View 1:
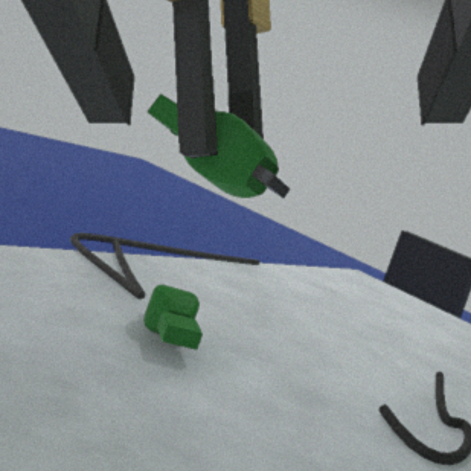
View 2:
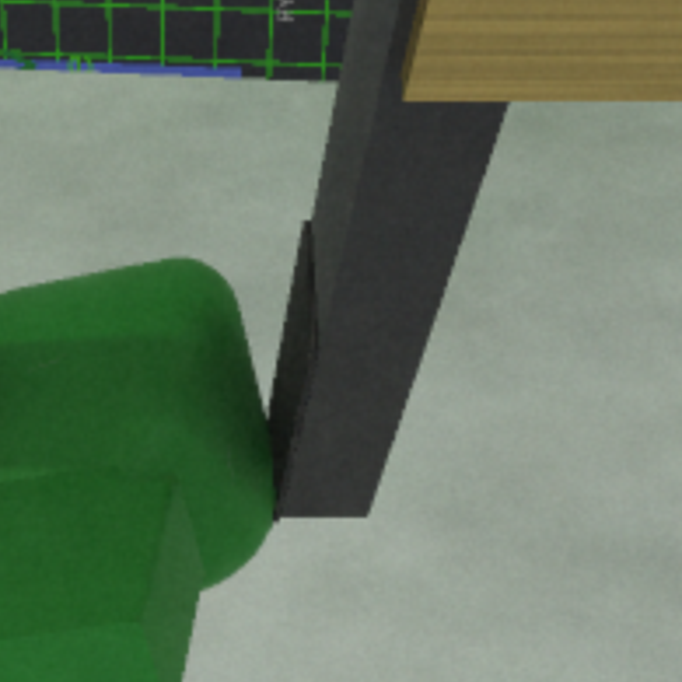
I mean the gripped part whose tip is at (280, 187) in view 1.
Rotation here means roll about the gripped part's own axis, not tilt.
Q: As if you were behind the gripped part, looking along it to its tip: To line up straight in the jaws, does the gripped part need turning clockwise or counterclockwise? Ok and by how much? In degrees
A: clockwise, 15 deg
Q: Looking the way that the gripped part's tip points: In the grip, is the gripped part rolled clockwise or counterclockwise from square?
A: counterclockwise
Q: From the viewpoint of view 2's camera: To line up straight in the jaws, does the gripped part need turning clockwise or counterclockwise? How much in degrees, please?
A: clockwise, 15 deg
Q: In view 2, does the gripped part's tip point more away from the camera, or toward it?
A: away
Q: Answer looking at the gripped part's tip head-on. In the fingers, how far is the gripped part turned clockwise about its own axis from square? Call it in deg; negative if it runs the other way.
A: 15
